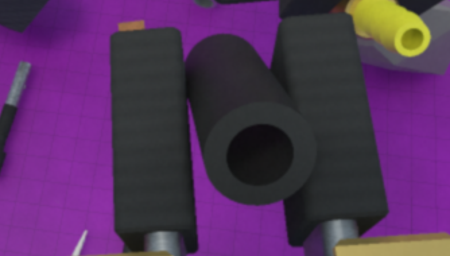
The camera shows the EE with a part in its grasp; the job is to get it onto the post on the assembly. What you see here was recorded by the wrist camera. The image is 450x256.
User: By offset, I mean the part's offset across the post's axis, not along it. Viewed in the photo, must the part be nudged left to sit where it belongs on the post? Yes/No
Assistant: No

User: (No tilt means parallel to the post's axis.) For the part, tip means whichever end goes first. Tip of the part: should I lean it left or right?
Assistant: Right.

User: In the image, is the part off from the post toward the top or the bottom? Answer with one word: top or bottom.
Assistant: bottom

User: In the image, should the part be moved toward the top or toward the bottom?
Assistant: Top

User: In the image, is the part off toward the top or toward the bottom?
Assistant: Bottom
